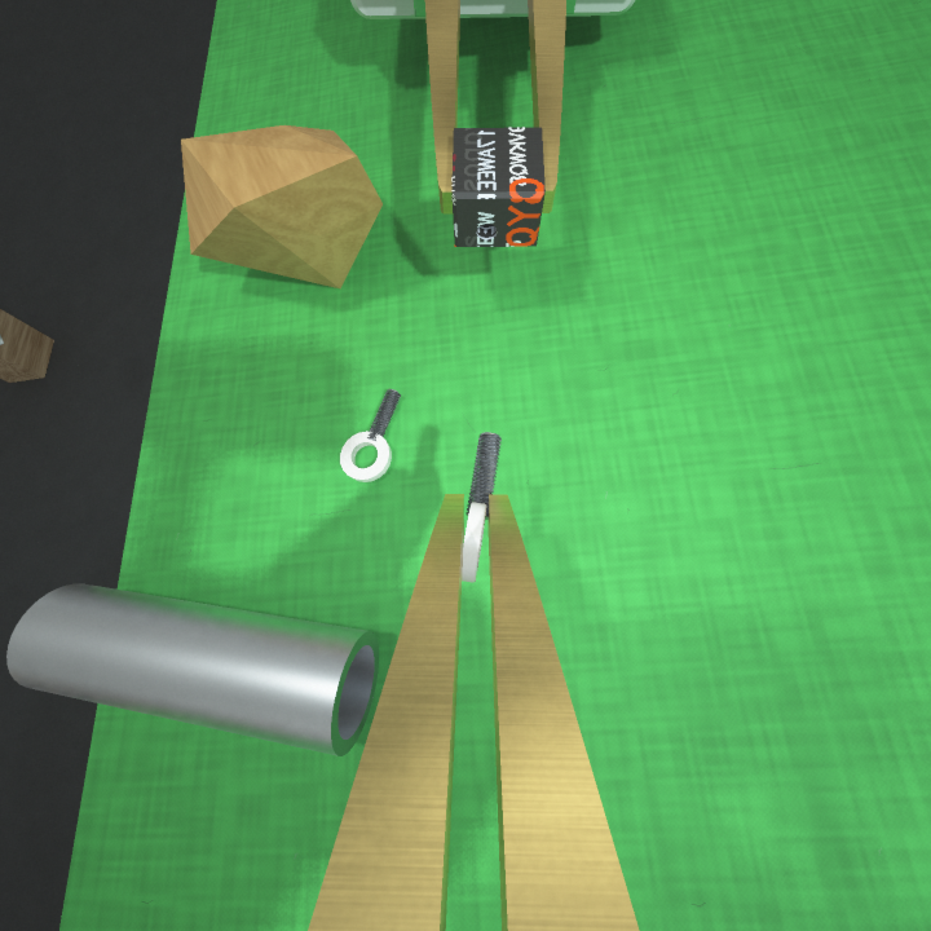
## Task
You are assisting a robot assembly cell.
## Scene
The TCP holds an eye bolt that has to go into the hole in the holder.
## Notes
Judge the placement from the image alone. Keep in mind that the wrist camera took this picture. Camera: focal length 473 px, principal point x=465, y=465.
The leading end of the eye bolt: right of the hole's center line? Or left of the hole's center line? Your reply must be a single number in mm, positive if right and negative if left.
1
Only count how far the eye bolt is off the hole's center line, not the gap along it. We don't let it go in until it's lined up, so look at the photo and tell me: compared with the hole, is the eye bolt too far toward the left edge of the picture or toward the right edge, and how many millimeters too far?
Toward the right edge, 1 mm
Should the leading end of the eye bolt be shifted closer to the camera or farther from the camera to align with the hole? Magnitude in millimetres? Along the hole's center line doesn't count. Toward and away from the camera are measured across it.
Farther, 3 mm
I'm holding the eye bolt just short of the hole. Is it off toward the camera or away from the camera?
It's off toward the camera.
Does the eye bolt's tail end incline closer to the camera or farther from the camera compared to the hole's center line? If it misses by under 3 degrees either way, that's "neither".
neither
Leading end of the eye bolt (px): x=490, y=436
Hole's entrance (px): x=486, y=231
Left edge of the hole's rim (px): x=476, y=232
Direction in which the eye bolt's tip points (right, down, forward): [0.16, -0.94, 0.31]
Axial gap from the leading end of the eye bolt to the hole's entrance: 68 mm
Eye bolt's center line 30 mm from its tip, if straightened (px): x=491, y=556
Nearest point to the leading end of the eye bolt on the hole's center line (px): x=486, y=441
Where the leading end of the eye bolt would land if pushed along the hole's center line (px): x=489, y=223
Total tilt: 9 degrees
